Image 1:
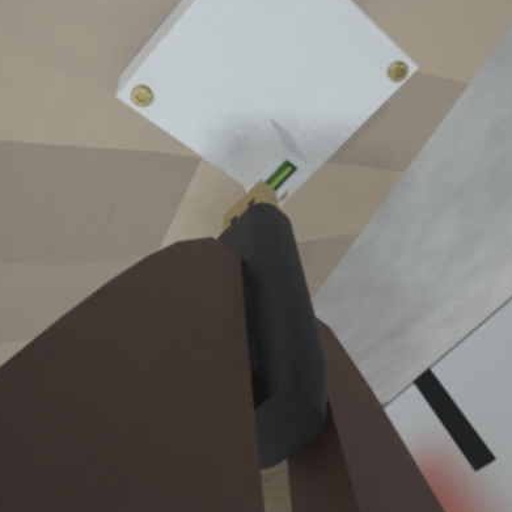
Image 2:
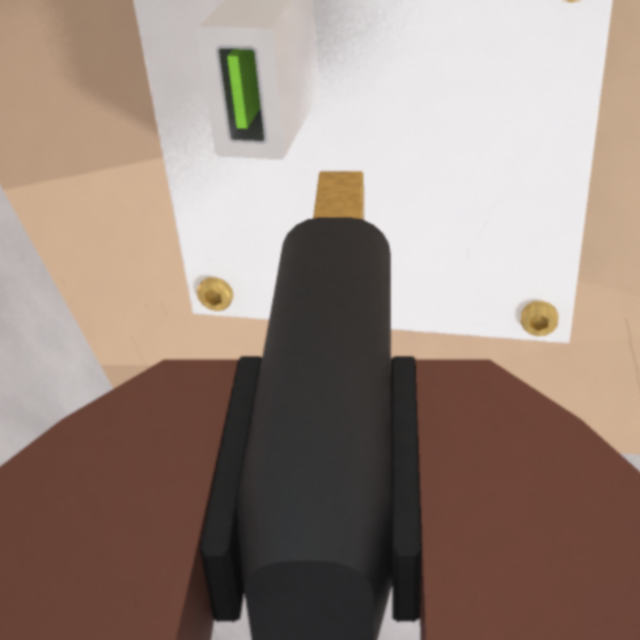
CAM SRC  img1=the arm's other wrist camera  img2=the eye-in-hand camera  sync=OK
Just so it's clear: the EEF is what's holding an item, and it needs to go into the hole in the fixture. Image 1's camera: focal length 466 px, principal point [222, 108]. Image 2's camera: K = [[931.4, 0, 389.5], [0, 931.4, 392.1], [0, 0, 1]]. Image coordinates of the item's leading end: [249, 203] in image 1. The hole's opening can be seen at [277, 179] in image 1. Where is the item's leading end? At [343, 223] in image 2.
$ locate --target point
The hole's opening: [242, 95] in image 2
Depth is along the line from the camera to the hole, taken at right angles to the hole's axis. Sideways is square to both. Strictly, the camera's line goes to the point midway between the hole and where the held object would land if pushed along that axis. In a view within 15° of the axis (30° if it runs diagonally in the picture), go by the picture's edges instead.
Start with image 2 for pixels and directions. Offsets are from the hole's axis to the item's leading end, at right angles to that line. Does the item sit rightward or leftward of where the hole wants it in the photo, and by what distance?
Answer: Rightward, 16.8 mm
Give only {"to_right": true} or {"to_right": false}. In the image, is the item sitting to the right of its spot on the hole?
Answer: {"to_right": true}
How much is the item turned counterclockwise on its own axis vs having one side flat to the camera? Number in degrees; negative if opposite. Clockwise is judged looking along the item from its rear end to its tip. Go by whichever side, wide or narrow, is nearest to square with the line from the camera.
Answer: 6
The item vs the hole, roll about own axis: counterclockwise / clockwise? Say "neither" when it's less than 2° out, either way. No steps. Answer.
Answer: neither
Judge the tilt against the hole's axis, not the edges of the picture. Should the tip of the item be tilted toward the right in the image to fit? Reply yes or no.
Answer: yes
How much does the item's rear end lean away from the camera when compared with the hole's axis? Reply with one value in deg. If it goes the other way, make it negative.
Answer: -5
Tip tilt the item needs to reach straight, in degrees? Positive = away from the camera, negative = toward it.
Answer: -5°
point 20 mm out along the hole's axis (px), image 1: [296, 222]
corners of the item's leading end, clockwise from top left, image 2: [318, 169], [363, 169], [365, 273], [323, 273]
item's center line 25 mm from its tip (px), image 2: [331, 372]
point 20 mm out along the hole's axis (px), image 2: [192, 165]
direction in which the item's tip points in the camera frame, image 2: [0.00, -0.63, 0.78]
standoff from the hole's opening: 29.4 mm
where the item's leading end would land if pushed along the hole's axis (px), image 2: [389, 109]
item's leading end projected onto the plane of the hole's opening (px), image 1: [229, 140]
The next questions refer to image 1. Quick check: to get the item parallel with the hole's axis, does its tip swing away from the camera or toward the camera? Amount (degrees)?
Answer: 8° toward
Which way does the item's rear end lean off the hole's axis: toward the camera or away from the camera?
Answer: toward
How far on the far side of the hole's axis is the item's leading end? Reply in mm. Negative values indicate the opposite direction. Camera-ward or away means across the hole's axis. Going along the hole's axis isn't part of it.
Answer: -17.2
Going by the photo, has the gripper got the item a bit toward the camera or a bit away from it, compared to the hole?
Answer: A bit toward the camera, 17.2 mm.
